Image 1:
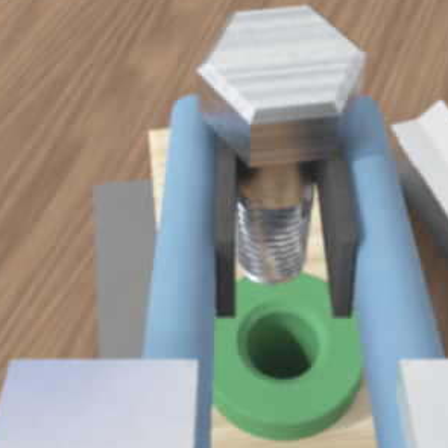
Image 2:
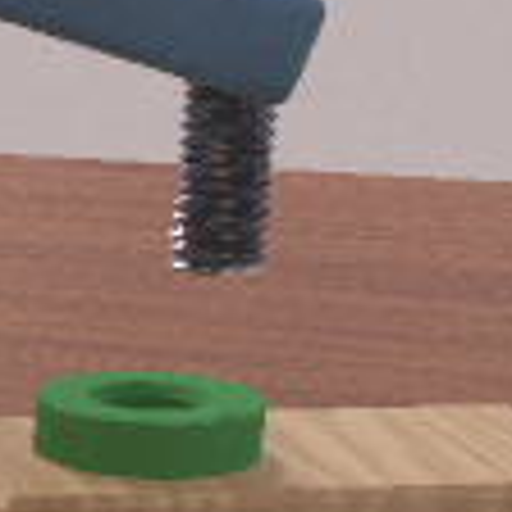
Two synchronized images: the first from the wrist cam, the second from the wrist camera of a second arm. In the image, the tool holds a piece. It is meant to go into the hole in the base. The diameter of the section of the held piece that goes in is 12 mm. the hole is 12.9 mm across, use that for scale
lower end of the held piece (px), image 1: [271, 255]
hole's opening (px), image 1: [282, 340]
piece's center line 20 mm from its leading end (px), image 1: [275, 187]
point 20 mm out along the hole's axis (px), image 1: [287, 280]
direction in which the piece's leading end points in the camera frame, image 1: [0.00, 0.65, 0.76]
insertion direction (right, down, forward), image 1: [0.00, 0.68, 0.74]
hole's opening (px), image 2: [150, 395]
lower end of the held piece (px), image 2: [217, 267]
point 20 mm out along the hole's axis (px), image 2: [167, 240]
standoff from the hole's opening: 16.2 mm
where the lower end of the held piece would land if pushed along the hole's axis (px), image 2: [202, 391]
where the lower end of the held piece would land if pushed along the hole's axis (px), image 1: [268, 304]
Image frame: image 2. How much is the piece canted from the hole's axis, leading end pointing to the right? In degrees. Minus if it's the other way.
2
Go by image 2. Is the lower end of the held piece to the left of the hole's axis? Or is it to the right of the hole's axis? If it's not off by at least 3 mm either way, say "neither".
right
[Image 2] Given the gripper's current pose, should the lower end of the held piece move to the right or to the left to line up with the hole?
left
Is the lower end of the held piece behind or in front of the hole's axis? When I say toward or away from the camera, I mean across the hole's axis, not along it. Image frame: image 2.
behind
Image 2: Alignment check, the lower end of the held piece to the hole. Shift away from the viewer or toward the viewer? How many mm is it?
3.5 mm toward
